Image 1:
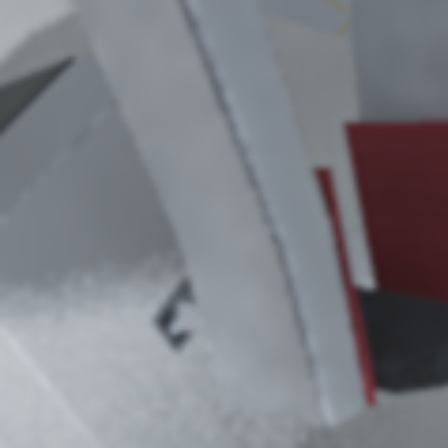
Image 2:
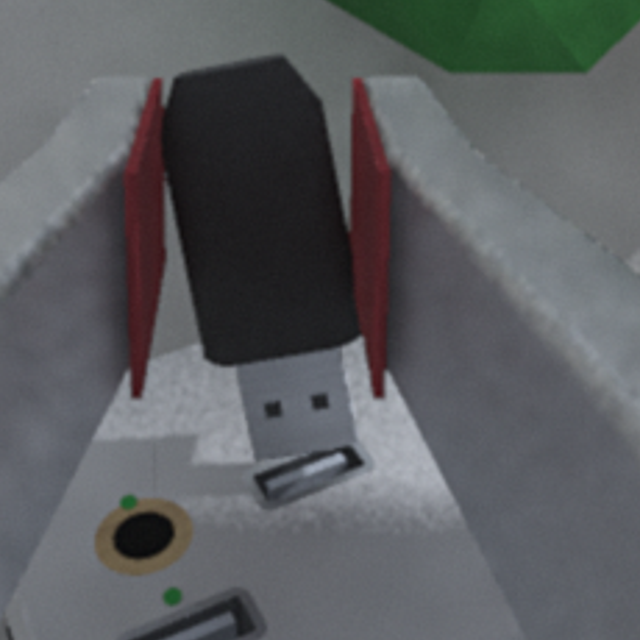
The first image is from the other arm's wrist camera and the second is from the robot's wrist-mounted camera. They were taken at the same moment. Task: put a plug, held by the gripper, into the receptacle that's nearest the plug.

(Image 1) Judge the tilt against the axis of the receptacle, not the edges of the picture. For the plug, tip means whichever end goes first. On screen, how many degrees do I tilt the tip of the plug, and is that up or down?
17°, down

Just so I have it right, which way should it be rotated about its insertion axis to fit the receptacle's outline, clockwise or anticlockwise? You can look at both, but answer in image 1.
Anticlockwise

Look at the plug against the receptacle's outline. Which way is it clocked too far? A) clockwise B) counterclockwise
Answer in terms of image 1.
A

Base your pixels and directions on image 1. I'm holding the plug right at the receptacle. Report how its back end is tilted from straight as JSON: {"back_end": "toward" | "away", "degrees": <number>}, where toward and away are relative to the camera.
{"back_end": "away", "degrees": 10}

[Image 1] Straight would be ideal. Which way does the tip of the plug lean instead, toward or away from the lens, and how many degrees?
Toward the lens, 10°
